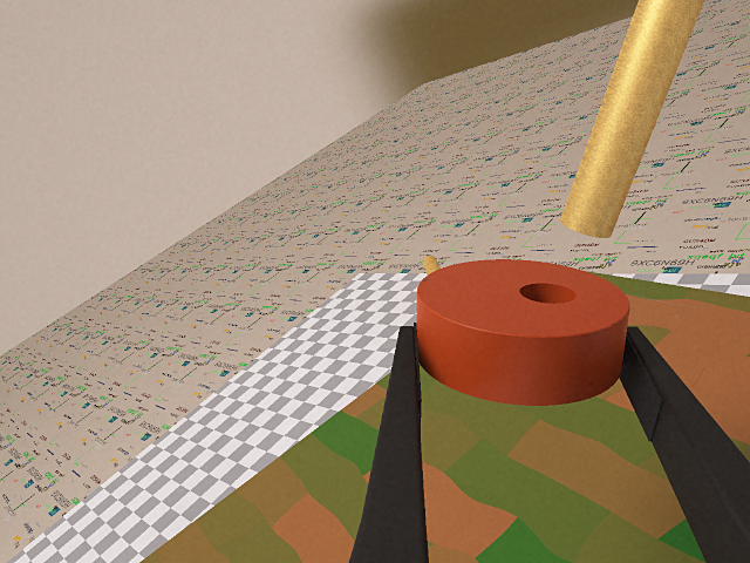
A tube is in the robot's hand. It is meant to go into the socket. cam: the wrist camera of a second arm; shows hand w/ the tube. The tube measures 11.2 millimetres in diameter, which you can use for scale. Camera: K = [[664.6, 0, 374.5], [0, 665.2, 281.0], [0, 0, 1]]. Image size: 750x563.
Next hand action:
Tilt the tube's back end 14° to the left, pivoting on its tip. Shift the tube 7 mm to the left and 3 mm further from the camera. Then guide it straight in.

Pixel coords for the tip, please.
[585, 227]

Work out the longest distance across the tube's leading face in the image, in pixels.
53 px

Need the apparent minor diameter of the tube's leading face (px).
13 px

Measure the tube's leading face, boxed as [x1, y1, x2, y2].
[560, 217, 611, 238]

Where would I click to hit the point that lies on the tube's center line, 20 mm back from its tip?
[619, 137]

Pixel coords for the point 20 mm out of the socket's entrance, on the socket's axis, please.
[555, 209]

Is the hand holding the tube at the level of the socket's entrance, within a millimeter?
No

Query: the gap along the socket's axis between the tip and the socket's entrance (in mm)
17 mm

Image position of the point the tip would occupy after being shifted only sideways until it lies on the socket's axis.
[554, 221]

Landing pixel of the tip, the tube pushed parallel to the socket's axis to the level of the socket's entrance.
[577, 301]
